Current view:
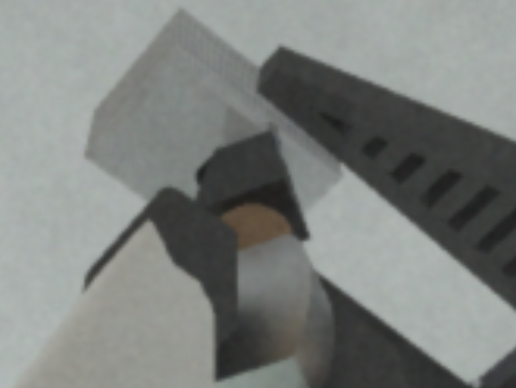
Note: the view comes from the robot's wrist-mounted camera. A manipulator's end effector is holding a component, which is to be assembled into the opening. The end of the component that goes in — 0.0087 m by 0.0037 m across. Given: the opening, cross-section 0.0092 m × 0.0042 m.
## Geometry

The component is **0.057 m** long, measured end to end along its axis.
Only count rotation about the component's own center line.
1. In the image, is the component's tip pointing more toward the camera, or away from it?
away
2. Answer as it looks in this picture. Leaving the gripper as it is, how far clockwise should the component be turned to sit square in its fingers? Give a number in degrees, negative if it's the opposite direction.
-27.7
